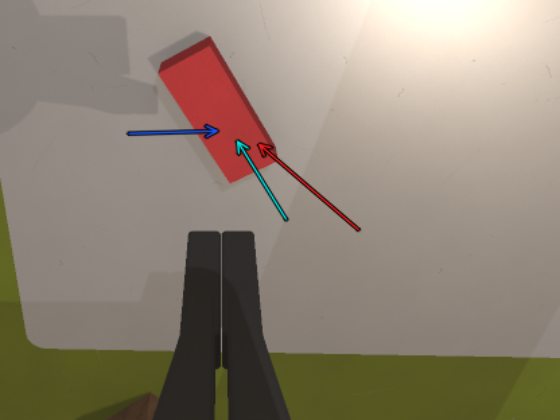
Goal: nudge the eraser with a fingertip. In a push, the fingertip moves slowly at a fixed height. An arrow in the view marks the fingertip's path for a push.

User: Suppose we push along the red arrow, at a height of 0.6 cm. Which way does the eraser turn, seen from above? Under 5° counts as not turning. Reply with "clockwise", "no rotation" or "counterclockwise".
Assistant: no rotation
